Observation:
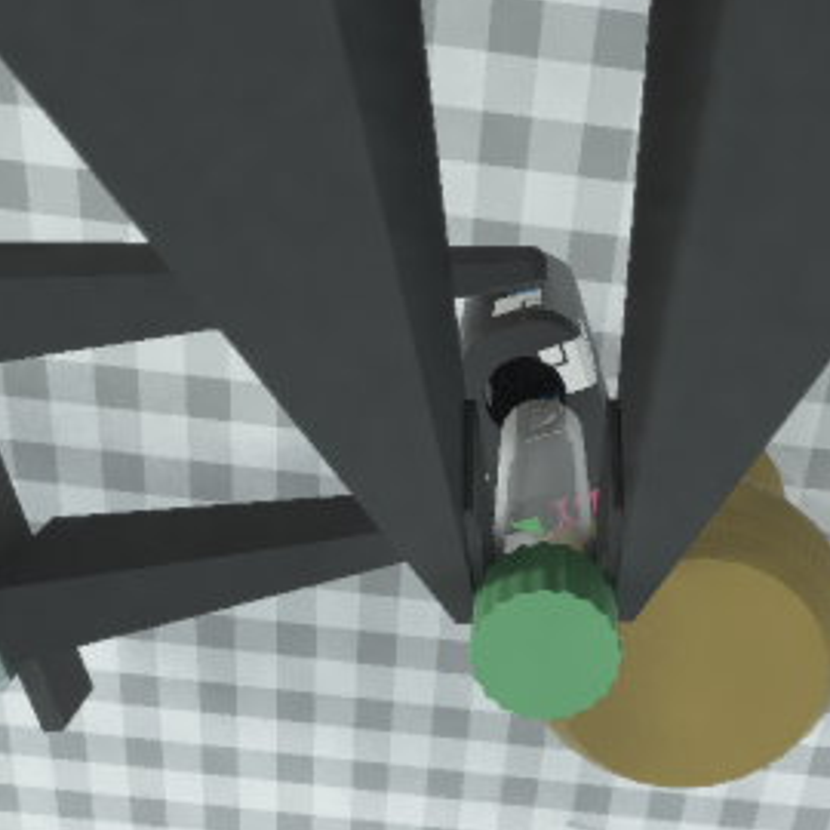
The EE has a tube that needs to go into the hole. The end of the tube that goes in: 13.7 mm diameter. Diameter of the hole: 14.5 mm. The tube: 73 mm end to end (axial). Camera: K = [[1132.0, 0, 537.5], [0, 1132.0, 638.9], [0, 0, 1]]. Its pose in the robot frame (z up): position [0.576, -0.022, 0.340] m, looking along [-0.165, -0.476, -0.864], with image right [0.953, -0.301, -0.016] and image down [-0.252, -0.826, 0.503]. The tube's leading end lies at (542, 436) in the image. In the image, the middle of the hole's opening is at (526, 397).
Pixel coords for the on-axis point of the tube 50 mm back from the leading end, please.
(543, 568)

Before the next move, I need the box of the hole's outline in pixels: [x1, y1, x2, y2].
[484, 356, 567, 437]

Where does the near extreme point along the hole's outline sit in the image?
(526, 356)

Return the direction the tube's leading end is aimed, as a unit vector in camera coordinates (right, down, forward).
[0.00, -0.50, 0.87]

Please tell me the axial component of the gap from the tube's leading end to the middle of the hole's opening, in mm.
10 mm

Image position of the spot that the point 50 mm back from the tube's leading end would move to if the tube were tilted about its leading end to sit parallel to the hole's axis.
(543, 568)

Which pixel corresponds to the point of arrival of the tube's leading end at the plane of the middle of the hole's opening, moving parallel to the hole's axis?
(541, 417)

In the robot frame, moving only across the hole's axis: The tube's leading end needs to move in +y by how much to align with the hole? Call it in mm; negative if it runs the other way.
4

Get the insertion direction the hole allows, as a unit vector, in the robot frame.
[-0.02, 0.00, -1.00]

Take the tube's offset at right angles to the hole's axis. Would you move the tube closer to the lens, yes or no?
Yes

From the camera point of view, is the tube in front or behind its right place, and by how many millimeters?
Behind, 4 mm

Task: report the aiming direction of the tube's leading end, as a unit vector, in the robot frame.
[-0.02, 0.00, -1.00]

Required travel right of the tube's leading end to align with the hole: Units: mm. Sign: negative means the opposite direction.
-3

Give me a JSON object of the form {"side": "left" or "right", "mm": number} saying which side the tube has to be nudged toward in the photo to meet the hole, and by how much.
{"side": "left", "mm": 3}
